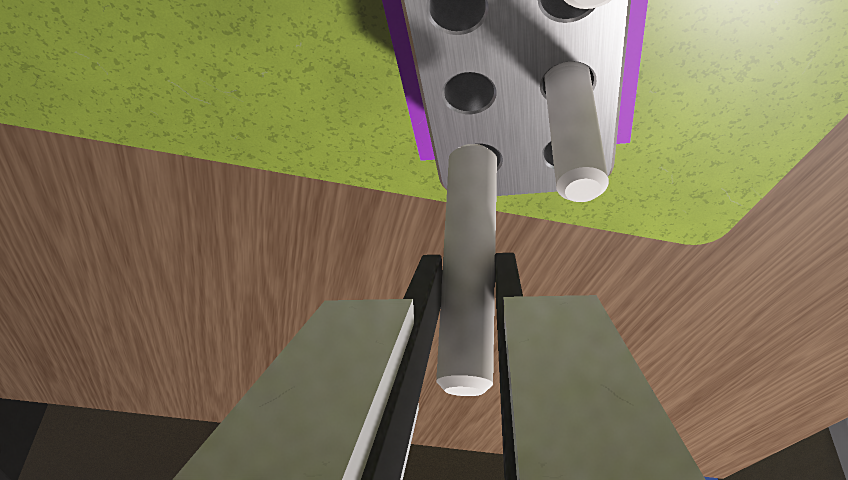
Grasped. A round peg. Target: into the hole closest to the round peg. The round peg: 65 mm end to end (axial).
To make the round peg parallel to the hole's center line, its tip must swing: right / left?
Left
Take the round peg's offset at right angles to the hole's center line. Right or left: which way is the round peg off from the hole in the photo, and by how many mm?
Right, 1.0 mm
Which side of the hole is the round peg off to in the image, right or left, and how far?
Right, 1.0 mm
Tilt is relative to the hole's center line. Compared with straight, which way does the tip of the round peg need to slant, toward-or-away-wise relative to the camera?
Away from the camera
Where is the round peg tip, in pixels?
(473, 153)
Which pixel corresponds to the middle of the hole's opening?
(469, 93)
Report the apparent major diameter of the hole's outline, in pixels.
50 px
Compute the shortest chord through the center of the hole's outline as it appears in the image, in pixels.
39 px
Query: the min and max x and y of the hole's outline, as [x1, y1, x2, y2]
[444, 73, 494, 112]
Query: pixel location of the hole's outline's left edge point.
(444, 94)
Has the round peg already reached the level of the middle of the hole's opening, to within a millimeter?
No
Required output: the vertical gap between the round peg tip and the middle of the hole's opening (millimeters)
24.9 mm
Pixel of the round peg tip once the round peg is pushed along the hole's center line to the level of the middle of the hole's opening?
(472, 91)
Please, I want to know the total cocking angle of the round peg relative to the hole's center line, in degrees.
11°
